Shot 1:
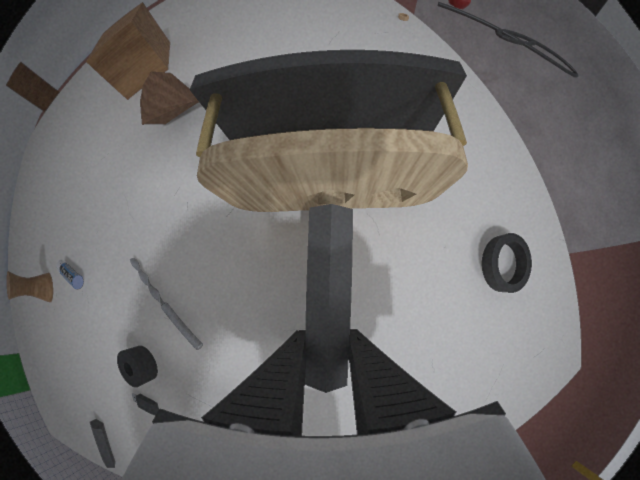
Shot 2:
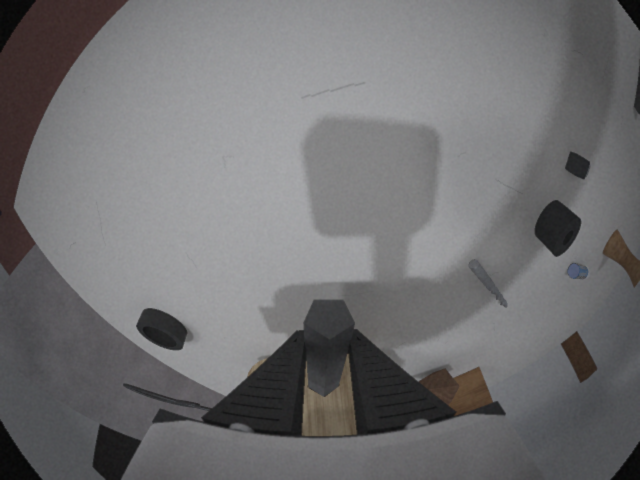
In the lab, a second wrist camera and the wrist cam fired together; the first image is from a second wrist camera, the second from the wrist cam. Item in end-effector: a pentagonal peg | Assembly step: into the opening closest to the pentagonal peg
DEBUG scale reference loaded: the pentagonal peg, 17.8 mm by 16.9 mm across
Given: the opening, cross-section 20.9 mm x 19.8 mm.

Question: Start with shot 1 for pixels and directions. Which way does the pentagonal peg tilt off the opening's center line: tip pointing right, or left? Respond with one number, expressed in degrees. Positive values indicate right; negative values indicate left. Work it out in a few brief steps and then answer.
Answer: Tip at (331, 210)
50 mm back along its center line: (327, 330)
If it were straight, that would be at (334, 330)
The difference has a component of 6.7 px left
At about 2.46 px/mm, that's 6.7 / 2.46 = 2.7 mm
Its rear end leans asin(2.7 / 50) = 3° that way, so its tip points right
So: 3

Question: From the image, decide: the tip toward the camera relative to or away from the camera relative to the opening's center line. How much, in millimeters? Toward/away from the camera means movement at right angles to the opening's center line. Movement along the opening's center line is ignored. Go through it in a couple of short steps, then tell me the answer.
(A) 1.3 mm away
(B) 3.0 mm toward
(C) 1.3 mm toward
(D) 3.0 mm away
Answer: Shot 1: tip at (331, 210), opening at (330, 198)
Shot 2: tip at (323, 382), opening at (323, 381)
Let g be the gap along the axis, d the offset away from shot 1's camera, and s the offset to the right in shot 1
s ≈ -0.1 mm
In shot 1 it looks 5.0 mm out along the axis: 0.95 g + 0.32 d = 5.0
In shot 2 it looks -0.9 mm out along the axis: 0.31 g + 0.95 d + 0.04 s = -0.9
Solving: g = 6.3 mm, d = -3.0 mm
So: B

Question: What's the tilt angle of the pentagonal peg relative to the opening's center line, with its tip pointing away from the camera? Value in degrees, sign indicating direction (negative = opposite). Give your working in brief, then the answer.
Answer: If it were straight, the pentagonal peg would be seen about 75° from end-on
It's seen about 75° from end-on
Its rear end leans 75 - 75 = 0°
So: 0

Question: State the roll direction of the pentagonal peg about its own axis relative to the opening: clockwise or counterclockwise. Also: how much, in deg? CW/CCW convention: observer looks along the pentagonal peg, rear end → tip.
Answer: 3 degrees clockwise
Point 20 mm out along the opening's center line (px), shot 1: (332, 243)
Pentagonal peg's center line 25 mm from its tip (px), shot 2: (324, 368)
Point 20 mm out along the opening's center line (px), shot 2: (322, 371)
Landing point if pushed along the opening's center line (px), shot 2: (323, 385)
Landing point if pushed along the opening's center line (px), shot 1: (330, 195)
